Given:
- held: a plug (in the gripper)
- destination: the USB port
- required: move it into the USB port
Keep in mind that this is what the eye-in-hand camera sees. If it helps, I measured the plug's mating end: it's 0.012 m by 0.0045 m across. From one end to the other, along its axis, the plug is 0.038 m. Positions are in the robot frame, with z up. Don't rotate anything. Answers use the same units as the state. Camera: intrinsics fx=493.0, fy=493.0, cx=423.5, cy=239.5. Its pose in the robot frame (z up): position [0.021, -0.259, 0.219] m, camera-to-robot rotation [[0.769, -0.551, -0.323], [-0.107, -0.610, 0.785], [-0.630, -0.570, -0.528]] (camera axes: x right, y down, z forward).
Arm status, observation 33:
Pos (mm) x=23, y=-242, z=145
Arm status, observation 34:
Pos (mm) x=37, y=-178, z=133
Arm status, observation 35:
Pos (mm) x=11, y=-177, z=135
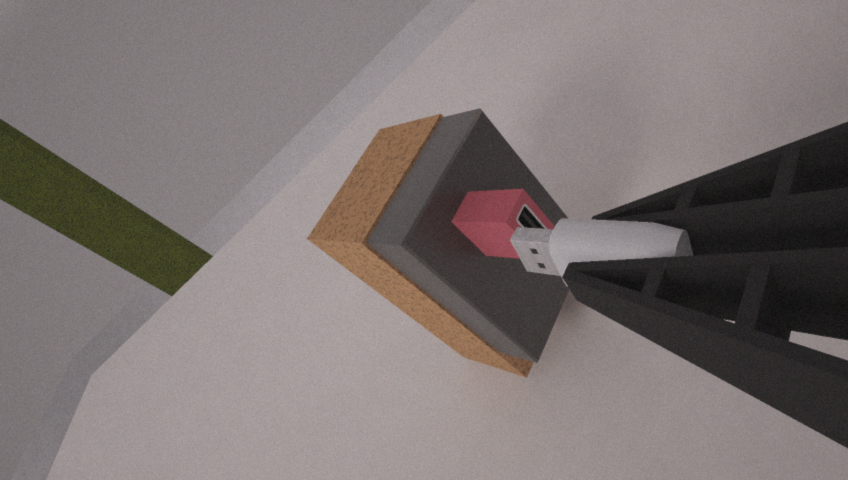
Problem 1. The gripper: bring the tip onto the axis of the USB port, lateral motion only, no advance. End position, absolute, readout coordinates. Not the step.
x=23, y=-165, z=122
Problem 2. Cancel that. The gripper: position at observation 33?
x=23, y=-242, z=145
